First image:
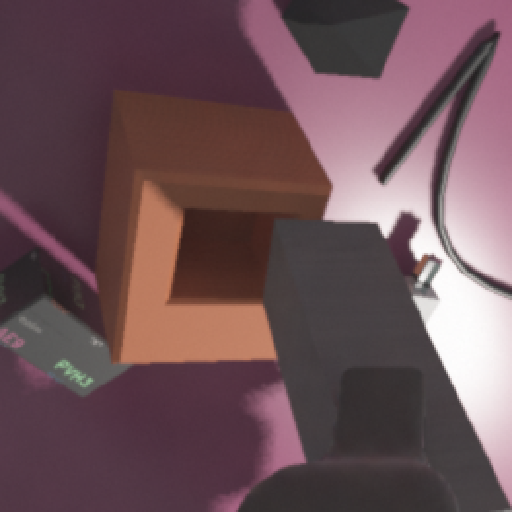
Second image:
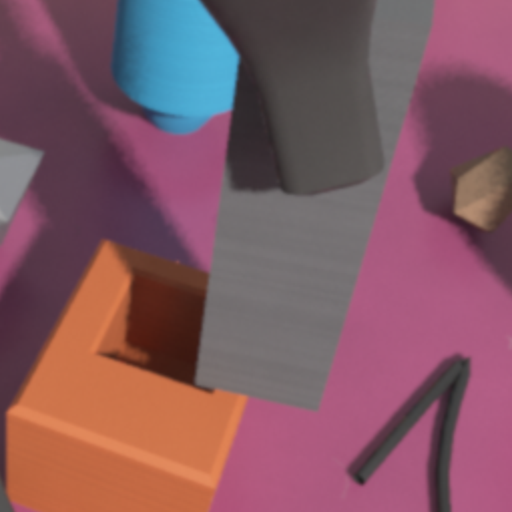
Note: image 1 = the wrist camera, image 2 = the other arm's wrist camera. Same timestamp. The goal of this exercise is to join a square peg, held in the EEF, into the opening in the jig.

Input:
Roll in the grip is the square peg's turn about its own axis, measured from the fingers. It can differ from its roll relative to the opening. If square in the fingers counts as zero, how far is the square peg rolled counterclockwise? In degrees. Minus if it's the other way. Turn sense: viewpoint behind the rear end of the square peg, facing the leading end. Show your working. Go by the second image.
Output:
Across its leading end, its midline runs from [207, 340] to [325, 365]
Square in the fingers, that would run from [206, 350] to [325, 355]
So it's rolled about 13° clockwise
Answer: -13
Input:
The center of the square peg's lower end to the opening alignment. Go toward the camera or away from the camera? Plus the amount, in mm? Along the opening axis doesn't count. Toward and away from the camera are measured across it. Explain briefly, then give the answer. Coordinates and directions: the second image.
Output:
The second image: leading end at [265, 353], opening at [170, 327]
The first image: leading end at [319, 262], opening at [232, 259]
Let g be the gap along the axis, d the offset away from the second image's camera, and s the offset to the right in the second image
s ≈ 19.7 mm
In the second image it looks -1.3 mm out along the axis: 0.66 g + 0.75 d - 0.06 s = -1.3
In the first image it looks 6.9 mm out along the axis: 0.63 g - 0.72 d + 0.27 s = 6.9
Solving: g = 1.2 mm, d = -1.2 mm
Answer: Away, 1.2 mm
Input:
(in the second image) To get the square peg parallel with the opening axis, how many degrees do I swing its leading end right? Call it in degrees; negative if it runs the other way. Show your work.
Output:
Leading end at [265, 353]
30 mm back along its center line: [289, 243]
If it were straight, that would be at [301, 246]
The difference has a component of 12.6 px left
At about 5.83 px/mm, that's 12.6 / 5.83 = 2.2 mm
Its rear end leans asin(2.2 / 30) = 4° that way, so its leading end points right
Answer: -4
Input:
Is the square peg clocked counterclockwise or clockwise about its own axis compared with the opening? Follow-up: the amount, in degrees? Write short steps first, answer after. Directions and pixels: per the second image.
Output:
Across its leading end, its midline runs from [207, 340] to [325, 365]
Matched to the opening, that would run from [208, 337] to [324, 369]
So it's rolled about 5° counterclockwise
Answer: Counterclockwise, 5°
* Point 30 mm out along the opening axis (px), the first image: [266, 351]
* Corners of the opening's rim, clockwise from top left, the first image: [185, 210], [296, 217], [273, 301], [170, 300]
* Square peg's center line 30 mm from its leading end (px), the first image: [351, 350]
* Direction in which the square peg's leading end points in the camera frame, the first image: [-0.32, -0.67, 0.68]
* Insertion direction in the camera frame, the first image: [-0.38, -0.66, 0.64]
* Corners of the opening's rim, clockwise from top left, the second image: [134, 271], [241, 305], [209, 389], [95, 349]
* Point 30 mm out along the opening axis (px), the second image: [192, 220]
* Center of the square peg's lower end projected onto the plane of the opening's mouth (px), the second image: [264, 356]
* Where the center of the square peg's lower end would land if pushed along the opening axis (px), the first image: [317, 260]
